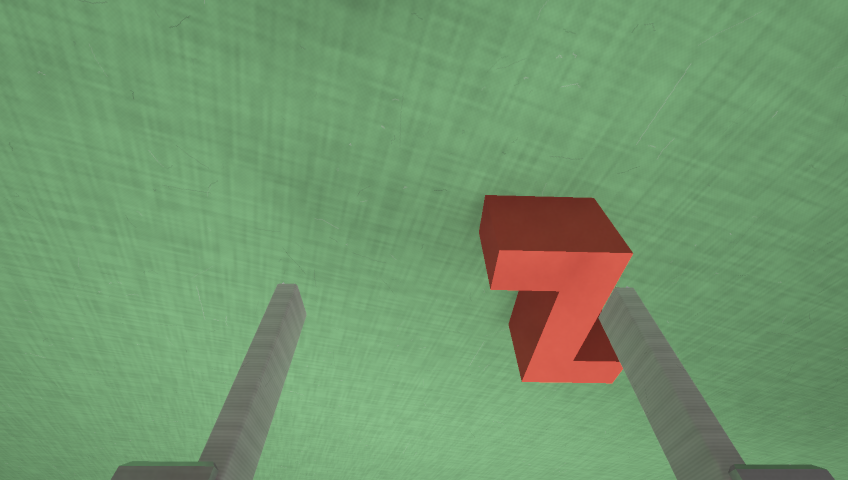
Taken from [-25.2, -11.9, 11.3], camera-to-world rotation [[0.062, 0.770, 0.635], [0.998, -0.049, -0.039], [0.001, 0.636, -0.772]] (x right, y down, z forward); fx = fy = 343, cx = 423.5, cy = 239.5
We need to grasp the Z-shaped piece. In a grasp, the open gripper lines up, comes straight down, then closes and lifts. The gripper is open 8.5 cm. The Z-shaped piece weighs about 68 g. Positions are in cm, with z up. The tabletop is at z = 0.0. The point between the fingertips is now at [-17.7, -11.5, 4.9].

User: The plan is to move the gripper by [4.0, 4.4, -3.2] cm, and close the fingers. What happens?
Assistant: It's held firmly, and lifts cleanly.

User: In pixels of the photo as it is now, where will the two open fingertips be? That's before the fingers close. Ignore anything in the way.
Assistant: [453, 297] and [652, 299]

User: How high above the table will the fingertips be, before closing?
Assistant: 1.6 cm

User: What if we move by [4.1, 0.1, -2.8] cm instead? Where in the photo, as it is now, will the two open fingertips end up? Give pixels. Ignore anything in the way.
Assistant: [351, 309] and [552, 311]

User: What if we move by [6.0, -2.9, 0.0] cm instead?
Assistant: [274, 400] and [488, 402]
